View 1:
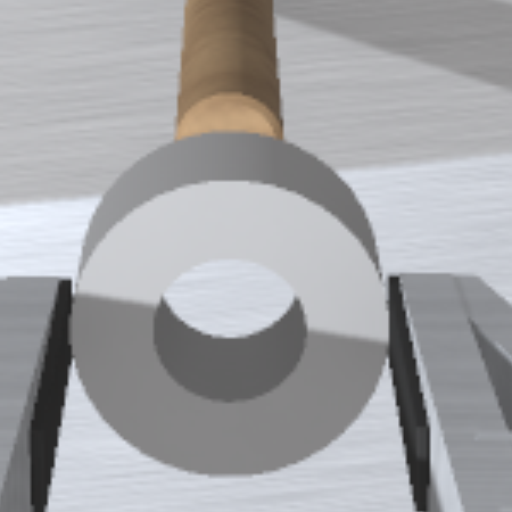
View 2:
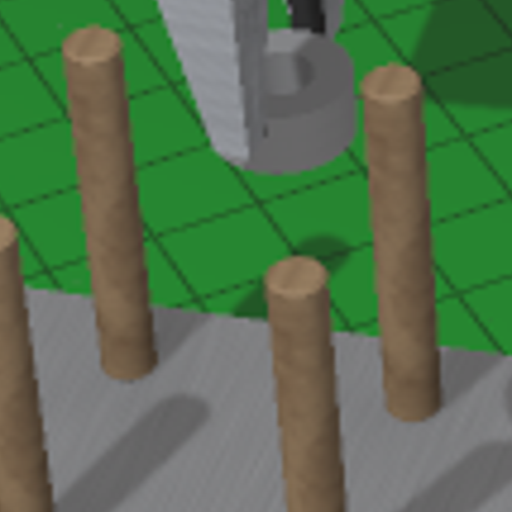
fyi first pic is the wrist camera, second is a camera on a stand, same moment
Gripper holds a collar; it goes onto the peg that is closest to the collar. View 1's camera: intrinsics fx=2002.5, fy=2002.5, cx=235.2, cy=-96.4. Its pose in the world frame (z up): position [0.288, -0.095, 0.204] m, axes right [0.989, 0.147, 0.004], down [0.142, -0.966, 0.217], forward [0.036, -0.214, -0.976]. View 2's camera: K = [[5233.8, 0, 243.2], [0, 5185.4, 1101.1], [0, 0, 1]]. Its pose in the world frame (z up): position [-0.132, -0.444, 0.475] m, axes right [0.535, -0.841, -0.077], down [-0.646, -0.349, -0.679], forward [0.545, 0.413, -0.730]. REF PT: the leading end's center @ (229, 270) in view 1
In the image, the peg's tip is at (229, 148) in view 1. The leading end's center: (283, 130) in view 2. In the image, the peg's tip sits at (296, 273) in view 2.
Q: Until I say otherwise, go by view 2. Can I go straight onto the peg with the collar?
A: Yes. It's lined up and straight, so slide it straight on.
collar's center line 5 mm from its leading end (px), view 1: (229, 305)
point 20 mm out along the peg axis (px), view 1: (230, 257)
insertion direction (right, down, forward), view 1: [0.00, -0.22, 0.98]
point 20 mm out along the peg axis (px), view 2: (284, 144)
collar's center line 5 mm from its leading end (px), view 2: (280, 97)
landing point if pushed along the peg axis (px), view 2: (296, 273)
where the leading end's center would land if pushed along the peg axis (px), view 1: (229, 148)
